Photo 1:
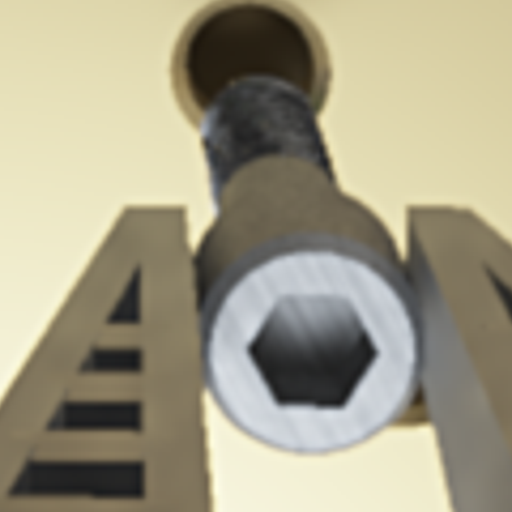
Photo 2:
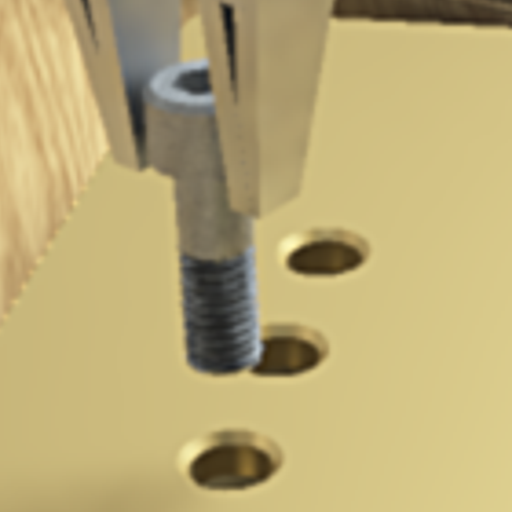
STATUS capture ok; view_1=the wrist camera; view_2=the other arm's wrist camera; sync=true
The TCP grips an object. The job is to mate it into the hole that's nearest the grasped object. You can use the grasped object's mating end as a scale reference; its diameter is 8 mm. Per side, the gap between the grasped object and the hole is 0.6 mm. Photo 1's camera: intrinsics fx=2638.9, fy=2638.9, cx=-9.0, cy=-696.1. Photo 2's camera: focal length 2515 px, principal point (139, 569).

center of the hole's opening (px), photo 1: (250, 72)
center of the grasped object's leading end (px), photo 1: (260, 133)
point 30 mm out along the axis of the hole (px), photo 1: (275, 230)
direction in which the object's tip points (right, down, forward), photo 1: [0.01, -0.06, 1.00]
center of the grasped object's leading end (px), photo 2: (223, 358)
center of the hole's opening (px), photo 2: (230, 459)
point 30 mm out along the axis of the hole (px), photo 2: (213, 212)
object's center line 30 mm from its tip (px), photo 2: (206, 88)
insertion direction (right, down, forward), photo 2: [0.08, 0.79, 0.61]
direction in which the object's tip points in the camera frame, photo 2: [0.07, 0.83, 0.56]
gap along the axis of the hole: 12.8 mm
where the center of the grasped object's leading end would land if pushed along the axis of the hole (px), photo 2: (230, 459)
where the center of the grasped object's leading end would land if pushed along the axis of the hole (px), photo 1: (250, 72)

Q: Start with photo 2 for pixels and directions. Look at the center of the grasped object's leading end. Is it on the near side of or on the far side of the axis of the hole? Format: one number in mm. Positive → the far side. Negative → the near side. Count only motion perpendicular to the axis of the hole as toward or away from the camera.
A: 0.0

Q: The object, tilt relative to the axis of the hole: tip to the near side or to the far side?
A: near side

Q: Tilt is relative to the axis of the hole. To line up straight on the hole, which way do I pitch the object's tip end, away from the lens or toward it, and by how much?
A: Away from the lens, 3°
